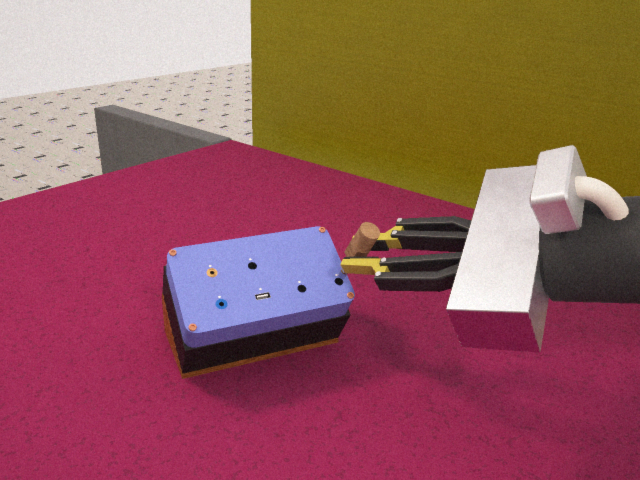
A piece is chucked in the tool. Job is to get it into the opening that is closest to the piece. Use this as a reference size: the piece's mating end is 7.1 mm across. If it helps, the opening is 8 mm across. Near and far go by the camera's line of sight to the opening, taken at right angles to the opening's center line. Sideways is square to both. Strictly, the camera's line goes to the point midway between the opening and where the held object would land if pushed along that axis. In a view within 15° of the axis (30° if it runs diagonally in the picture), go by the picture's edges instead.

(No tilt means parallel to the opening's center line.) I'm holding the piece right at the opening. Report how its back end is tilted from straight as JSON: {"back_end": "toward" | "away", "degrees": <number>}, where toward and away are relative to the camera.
{"back_end": "away", "degrees": 5}
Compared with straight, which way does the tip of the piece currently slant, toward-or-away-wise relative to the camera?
Toward the camera
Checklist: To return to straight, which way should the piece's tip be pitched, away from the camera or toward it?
The tip should be pitched 5° away from the camera.
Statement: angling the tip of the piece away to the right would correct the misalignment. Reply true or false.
true
